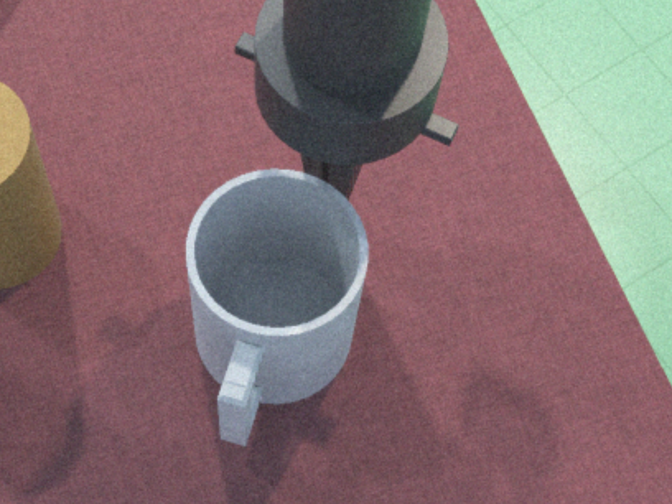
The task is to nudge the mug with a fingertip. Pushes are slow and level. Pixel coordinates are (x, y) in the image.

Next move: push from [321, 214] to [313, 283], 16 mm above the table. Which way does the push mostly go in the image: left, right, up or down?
down

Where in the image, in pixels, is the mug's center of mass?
[271, 309]

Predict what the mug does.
It slides, and turns clockwise by about 5° (seen from above).
